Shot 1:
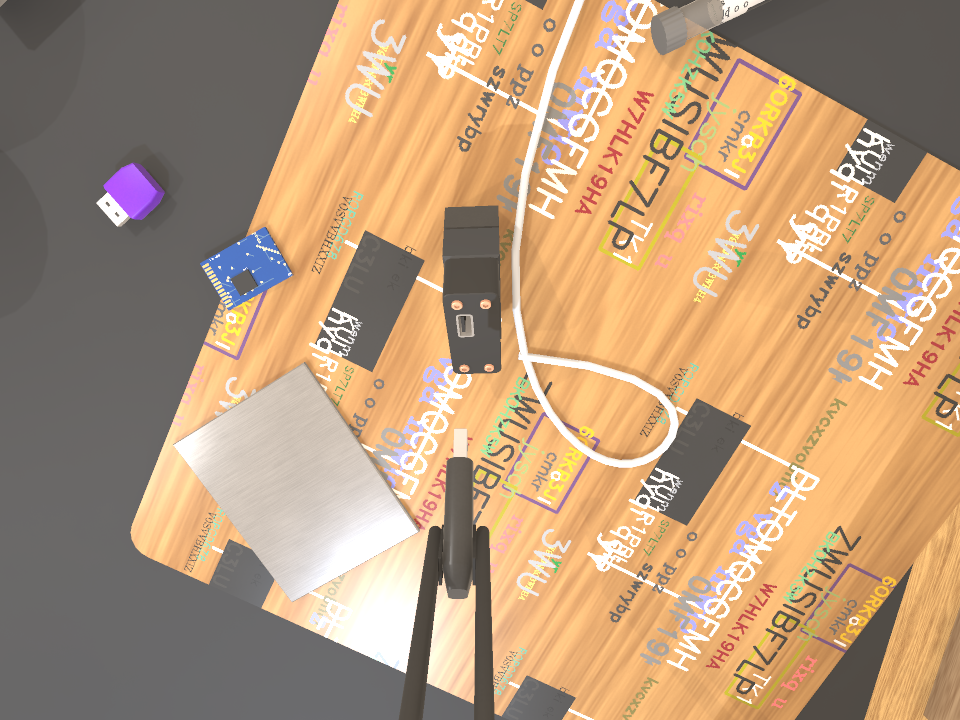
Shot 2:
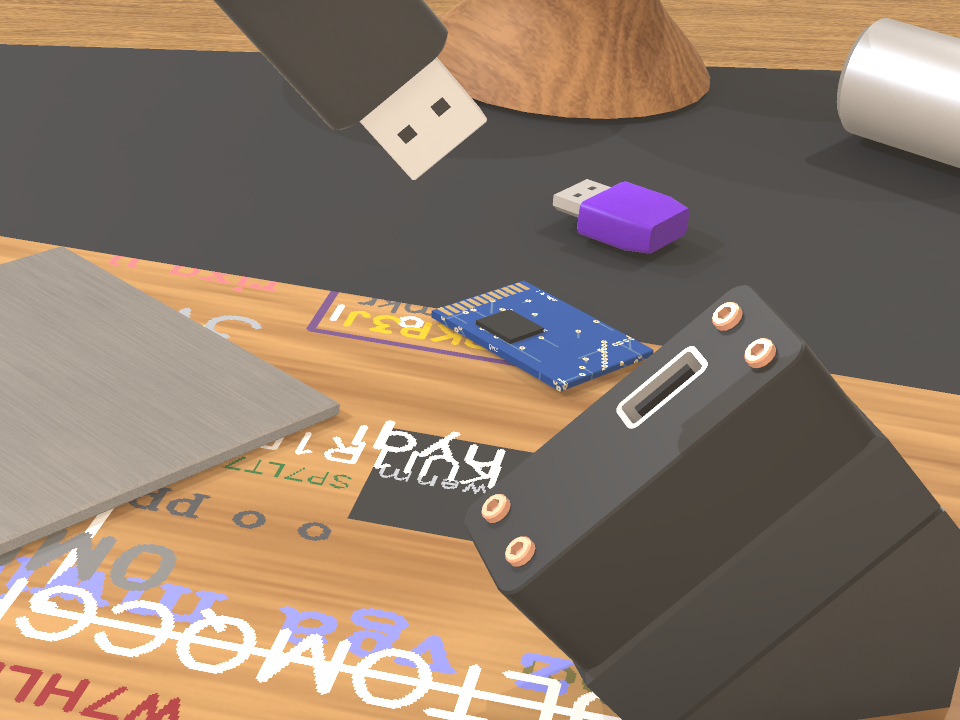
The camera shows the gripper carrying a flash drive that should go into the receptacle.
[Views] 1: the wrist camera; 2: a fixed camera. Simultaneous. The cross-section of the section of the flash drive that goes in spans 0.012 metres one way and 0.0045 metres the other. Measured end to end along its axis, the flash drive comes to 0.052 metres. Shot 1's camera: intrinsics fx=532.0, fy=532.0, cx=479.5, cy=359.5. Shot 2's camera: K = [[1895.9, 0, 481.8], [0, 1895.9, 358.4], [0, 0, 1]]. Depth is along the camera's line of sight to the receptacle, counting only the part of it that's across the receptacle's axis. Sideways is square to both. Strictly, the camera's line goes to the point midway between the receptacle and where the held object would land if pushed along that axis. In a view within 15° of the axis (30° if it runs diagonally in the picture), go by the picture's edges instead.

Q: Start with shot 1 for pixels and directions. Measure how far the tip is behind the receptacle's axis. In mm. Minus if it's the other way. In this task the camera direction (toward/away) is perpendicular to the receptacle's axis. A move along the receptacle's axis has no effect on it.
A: 0
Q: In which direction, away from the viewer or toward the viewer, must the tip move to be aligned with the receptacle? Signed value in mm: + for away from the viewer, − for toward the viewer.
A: 0
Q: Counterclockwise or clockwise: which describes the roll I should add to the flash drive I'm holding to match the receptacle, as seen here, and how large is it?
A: Counterclockwise, 3°.
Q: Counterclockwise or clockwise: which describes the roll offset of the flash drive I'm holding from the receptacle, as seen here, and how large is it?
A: Clockwise, 3°.
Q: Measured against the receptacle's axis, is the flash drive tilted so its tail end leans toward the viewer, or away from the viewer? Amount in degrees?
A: 0 deg
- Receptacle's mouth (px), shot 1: (465, 326)
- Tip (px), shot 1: (461, 436)
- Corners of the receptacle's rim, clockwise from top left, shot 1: (457, 316), (470, 315), (472, 335), (460, 335)
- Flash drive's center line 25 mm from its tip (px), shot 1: (459, 505)
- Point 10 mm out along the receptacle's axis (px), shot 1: (464, 345)
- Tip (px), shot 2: (446, 144)
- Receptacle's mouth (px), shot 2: (661, 387)
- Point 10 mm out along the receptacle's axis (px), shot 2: (623, 343)
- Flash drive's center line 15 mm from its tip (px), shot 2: (373, 61)
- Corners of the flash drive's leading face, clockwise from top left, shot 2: (405, 167), (479, 107), (488, 121), (414, 182)
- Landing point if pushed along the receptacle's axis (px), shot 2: (658, 386)
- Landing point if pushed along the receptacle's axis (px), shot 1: (463, 326)
